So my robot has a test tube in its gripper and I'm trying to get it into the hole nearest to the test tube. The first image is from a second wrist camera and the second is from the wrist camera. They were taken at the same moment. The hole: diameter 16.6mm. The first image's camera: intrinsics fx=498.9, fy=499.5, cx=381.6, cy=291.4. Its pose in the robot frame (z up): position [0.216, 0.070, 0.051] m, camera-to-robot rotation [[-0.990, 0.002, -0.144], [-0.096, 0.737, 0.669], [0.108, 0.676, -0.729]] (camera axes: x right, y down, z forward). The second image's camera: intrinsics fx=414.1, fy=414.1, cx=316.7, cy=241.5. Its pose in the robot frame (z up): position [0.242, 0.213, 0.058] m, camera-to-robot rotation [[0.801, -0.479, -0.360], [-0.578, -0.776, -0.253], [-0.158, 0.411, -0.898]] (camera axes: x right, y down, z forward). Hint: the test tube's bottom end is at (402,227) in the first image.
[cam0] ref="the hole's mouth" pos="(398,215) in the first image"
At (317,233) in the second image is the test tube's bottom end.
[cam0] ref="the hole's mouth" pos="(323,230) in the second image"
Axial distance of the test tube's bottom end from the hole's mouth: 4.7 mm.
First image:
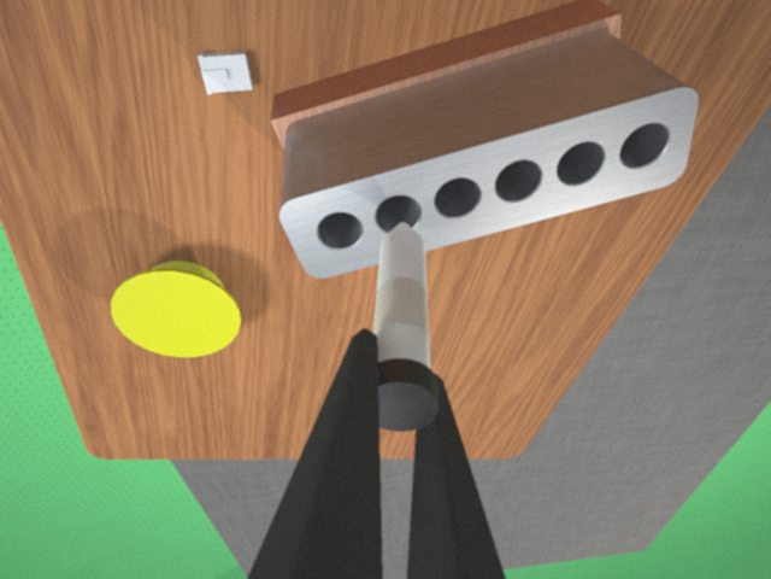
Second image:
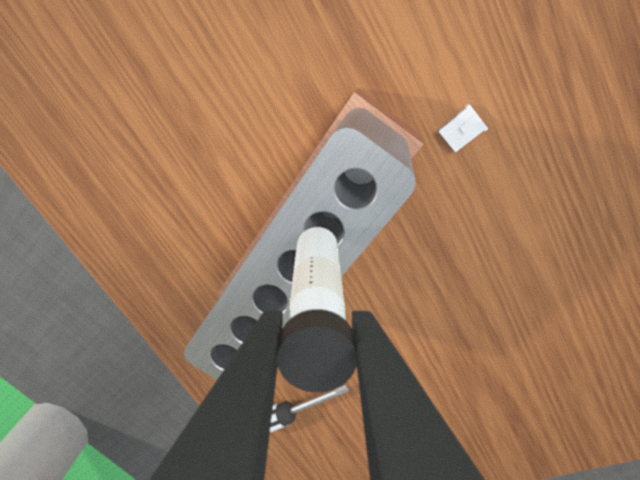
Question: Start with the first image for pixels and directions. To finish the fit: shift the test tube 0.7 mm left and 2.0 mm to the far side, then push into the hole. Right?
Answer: No. That move goes the wrong way. Swing the test tube's tail end 7.4° right and 5.8° to the far side, pivoting on its tip. Move the test tube 0.7 mm left and 2.0 mm to the near side. Then push it straight in.

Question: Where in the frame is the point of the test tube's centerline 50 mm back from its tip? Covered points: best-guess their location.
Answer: (401,319)

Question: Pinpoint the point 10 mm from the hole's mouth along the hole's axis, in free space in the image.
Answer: (401,231)

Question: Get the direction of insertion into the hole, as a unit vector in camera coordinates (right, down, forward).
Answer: [-0.11, -0.68, 0.73]

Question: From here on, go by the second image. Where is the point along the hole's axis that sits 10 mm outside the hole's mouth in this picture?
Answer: (320,240)

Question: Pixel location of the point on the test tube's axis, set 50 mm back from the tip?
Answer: (317,293)

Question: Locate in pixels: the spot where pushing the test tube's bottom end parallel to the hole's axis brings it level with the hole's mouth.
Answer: (318,228)

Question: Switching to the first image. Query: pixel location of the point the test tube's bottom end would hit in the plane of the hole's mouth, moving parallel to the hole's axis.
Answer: (401,219)

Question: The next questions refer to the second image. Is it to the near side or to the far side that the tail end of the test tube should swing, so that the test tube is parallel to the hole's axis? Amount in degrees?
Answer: Far side, 5.5°

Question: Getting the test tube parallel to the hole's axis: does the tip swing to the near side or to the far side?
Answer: Near side

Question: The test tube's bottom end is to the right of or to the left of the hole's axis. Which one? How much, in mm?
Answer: Left, 2.2 mm
